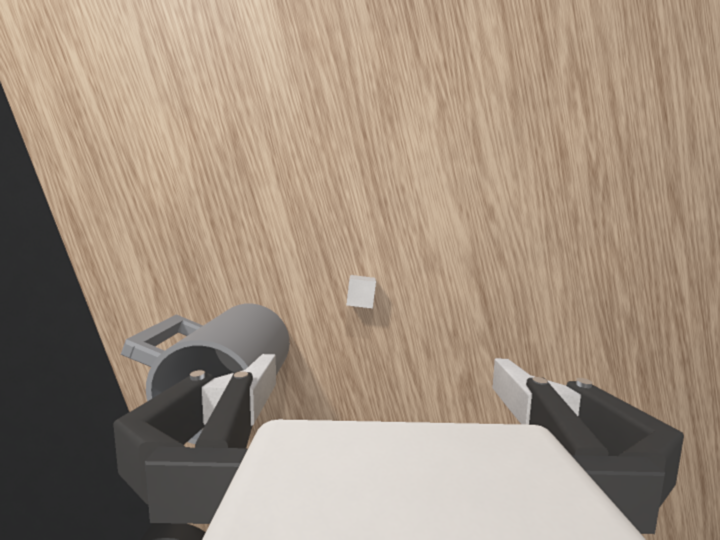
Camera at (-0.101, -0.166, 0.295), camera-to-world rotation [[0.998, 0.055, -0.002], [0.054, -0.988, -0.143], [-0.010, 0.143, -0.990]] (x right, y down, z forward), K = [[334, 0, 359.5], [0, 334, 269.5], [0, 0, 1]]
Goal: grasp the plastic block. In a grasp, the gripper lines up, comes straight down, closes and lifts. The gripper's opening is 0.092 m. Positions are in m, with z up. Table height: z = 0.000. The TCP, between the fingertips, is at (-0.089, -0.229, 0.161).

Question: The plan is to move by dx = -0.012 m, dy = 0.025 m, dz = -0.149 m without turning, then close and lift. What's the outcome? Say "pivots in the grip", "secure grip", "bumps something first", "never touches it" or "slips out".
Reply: never touches it

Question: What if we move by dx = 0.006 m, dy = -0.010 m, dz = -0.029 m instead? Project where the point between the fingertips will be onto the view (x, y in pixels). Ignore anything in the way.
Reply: (391, 364)

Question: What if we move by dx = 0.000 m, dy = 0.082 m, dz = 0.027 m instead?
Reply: (407, 158)
